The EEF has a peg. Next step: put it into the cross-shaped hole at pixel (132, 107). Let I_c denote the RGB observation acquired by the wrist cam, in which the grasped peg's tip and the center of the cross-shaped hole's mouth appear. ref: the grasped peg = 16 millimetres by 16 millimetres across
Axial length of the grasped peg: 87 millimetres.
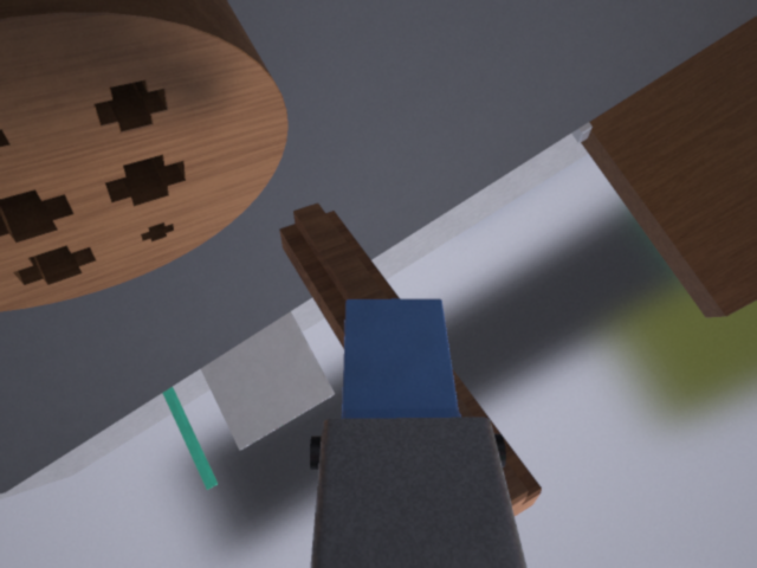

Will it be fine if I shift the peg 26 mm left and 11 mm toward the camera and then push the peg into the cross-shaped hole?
Not yet. Swing the peg's back end 24 degrees away from the camera, pivoting on its tip. Twist it 4 degrees clockwise, as seen from its back end. Then make that move, and push it straight in.
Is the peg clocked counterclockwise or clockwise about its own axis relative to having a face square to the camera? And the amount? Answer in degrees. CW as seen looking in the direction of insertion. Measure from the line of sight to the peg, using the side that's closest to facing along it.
Clockwise, 20 degrees
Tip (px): (307, 228)
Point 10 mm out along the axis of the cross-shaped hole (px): (148, 137)
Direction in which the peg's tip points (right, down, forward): [-0.48, -0.66, 0.58]
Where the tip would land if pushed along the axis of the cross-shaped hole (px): (232, 93)
